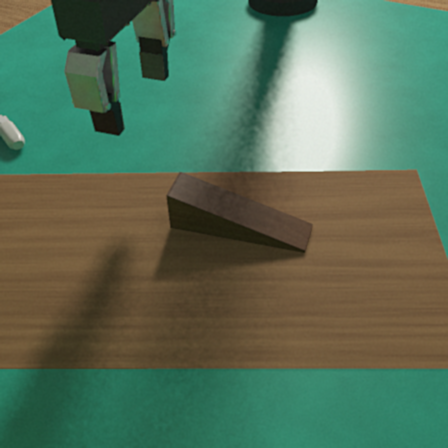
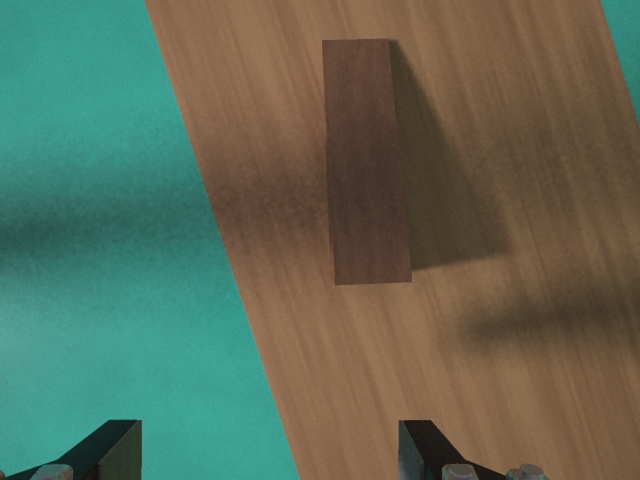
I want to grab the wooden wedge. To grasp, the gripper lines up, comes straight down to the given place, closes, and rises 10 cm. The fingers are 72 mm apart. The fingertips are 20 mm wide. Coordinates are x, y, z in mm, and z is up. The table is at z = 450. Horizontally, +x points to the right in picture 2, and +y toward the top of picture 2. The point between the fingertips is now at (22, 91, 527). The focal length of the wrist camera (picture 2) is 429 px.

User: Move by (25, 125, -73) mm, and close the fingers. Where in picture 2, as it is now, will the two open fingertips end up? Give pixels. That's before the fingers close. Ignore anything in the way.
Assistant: (260, 94) and (419, 97)

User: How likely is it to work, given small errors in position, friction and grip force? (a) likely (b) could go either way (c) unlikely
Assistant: a
